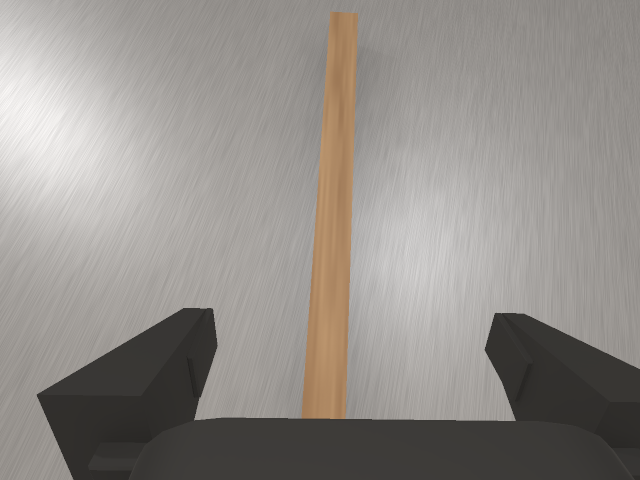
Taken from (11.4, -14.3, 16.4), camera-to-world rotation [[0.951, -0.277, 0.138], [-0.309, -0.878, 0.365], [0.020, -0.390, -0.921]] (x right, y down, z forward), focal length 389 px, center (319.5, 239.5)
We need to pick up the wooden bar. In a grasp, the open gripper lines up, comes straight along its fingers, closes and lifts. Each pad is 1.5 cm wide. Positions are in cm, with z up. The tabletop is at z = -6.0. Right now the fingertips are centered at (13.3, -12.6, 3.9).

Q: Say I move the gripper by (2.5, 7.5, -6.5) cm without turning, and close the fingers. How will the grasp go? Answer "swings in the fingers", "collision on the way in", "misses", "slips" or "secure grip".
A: misses
